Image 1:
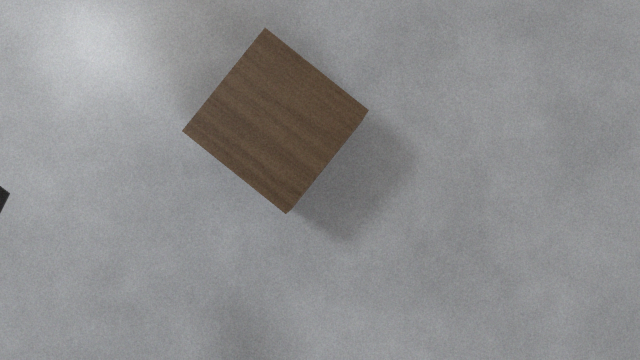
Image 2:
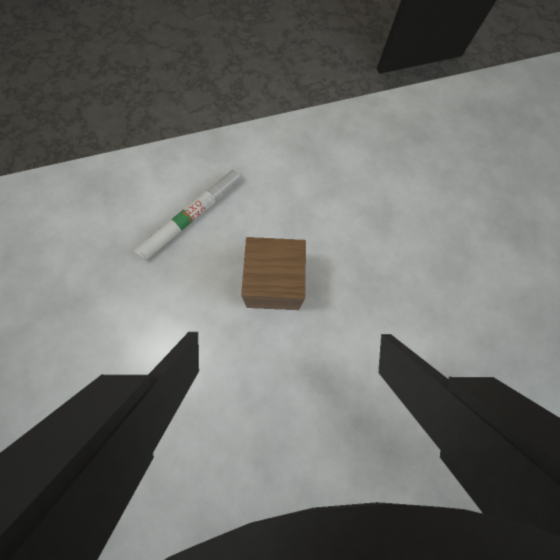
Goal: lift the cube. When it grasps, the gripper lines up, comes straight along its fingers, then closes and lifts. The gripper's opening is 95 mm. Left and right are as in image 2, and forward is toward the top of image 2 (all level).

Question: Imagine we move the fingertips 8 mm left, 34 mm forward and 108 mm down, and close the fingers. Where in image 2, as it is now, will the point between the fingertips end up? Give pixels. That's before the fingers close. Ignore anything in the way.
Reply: [273, 319]

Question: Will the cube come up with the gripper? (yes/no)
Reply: no

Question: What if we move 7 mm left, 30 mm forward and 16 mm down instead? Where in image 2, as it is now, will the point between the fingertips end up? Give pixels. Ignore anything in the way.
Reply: [276, 302]

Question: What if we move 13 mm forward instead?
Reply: [289, 328]

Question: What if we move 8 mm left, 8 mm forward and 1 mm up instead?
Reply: [274, 336]

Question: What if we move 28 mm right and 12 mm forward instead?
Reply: [340, 329]

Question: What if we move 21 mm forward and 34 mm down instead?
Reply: [286, 322]

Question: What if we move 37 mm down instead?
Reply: [286, 354]

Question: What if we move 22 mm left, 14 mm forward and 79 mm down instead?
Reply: [256, 338]

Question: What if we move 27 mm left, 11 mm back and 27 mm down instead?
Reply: [243, 373]
